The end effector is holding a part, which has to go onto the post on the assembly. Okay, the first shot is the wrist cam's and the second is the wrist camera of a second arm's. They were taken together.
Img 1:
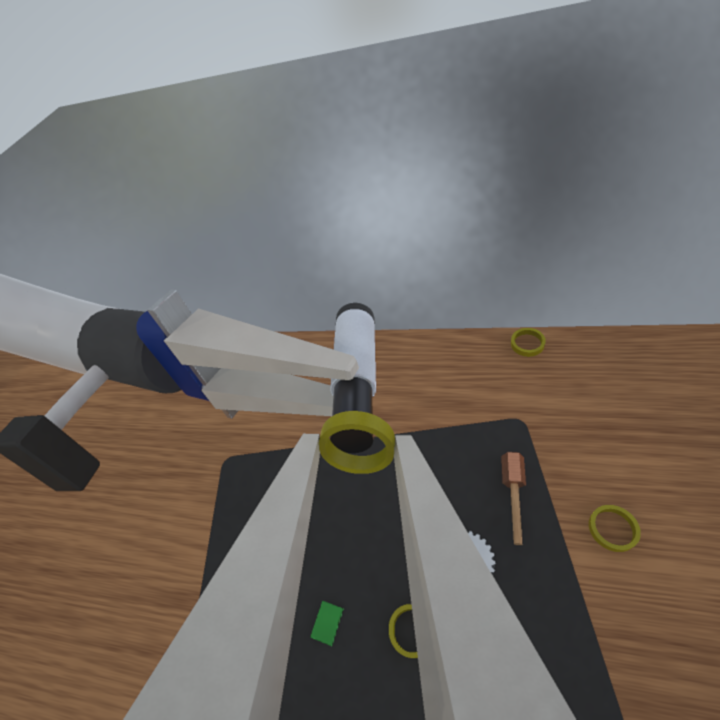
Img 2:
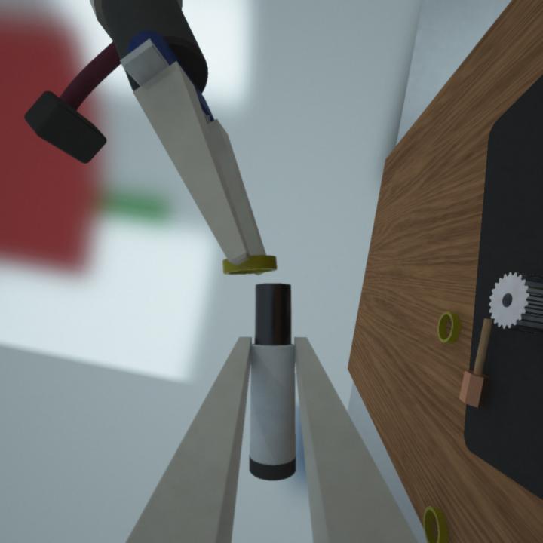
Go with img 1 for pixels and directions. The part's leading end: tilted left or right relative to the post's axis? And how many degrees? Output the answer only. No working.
right, 5.8 degrees
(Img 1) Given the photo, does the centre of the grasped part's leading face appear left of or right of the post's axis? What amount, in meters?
right, 0.0030 m
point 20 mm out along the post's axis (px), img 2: (273, 252)
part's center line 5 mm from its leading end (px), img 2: (249, 263)
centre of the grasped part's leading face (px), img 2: (250, 271)
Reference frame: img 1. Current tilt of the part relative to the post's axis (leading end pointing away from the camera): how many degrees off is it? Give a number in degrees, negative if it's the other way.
3.4
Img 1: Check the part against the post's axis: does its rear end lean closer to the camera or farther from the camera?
closer
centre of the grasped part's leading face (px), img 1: (358, 436)
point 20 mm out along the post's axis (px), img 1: (350, 476)
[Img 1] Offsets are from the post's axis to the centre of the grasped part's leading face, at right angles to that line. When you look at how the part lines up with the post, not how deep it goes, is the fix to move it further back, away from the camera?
Yes
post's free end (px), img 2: (273, 285)
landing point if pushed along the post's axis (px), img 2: (250, 286)
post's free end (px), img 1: (351, 440)
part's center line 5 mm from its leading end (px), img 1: (356, 445)
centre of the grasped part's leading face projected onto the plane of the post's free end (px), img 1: (358, 420)
